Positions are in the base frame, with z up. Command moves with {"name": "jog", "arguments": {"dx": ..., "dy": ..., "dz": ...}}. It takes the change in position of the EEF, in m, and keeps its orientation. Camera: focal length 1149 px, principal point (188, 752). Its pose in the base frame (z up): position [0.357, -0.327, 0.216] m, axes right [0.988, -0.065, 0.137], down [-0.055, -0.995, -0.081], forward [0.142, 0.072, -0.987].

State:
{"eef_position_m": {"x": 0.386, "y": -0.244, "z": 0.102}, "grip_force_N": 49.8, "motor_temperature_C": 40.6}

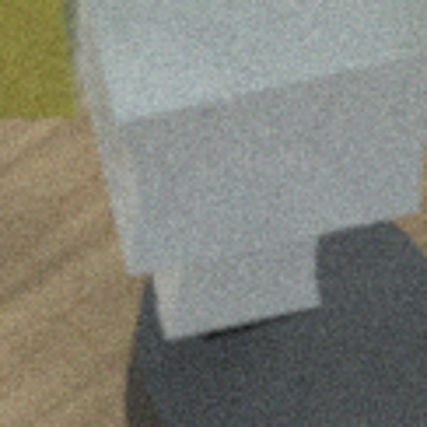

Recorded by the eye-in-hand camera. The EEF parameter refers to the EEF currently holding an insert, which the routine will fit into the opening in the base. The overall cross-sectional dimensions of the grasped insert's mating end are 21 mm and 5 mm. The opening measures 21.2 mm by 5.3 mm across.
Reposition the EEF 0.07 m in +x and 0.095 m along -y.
{"name": "jog", "arguments": {"dx": 0.070, "dy": -0.095, "dz": 0.000}}

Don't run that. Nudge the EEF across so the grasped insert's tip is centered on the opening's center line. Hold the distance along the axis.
{"name": "jog", "arguments": {"dx": 0.007, "dy": 0.003, "dz": 0.000}}

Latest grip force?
49.8 N
